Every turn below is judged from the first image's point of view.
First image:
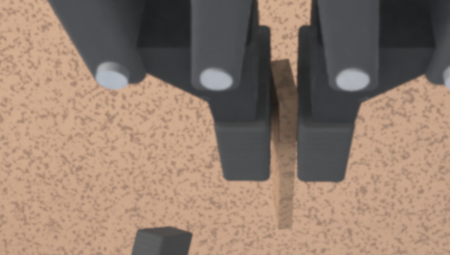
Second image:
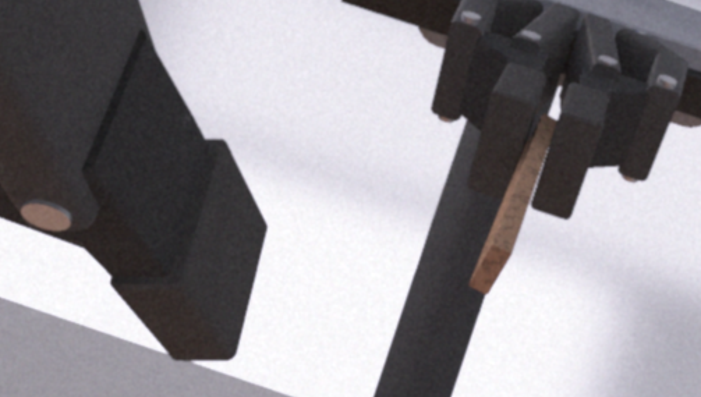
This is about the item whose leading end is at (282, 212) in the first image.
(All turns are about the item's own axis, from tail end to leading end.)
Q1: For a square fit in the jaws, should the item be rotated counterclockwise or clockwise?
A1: Clockwise
